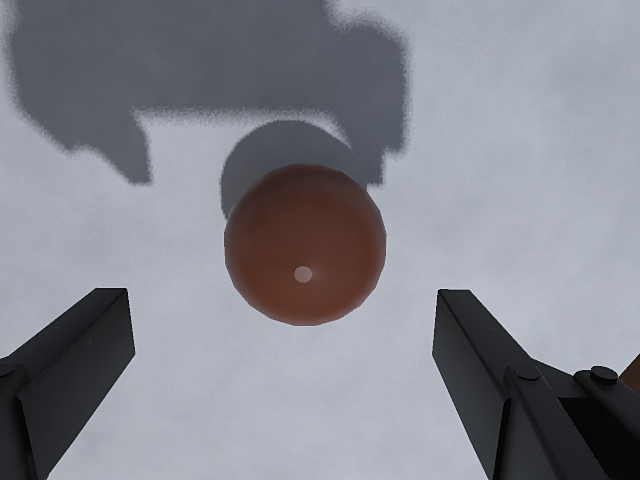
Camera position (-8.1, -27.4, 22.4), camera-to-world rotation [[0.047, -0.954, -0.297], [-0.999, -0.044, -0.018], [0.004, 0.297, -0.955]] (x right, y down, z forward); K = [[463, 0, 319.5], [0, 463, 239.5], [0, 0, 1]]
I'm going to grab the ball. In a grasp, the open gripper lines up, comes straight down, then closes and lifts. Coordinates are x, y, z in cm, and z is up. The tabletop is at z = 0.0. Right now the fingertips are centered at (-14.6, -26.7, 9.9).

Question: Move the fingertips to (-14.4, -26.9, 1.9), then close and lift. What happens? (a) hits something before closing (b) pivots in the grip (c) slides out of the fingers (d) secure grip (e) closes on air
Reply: d

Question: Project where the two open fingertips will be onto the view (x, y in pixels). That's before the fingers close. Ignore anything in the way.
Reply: (202, 237) and (398, 238)

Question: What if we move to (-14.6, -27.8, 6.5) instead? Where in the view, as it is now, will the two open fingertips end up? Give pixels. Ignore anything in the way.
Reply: (198, 281) and (444, 282)

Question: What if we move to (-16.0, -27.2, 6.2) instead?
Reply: (184, 310) and (421, 311)

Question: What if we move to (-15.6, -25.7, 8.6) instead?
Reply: (119, 328) and (392, 329)

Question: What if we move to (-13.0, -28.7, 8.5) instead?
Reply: (209, 258) and (493, 259)
